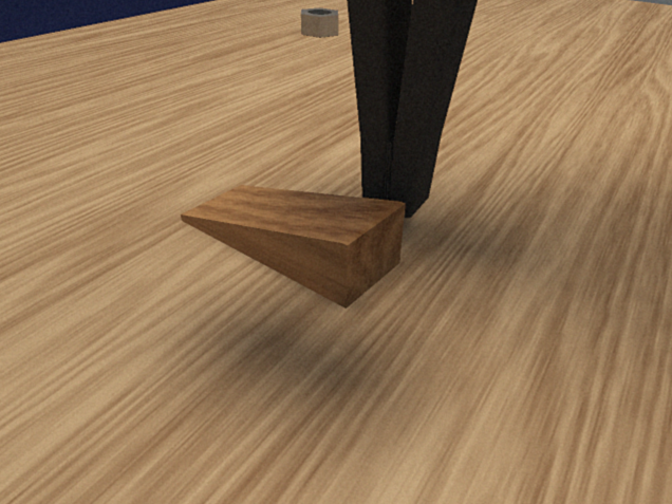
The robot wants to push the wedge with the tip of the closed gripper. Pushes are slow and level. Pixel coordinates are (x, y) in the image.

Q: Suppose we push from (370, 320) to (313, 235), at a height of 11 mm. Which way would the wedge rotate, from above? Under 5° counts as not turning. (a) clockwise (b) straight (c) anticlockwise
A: b
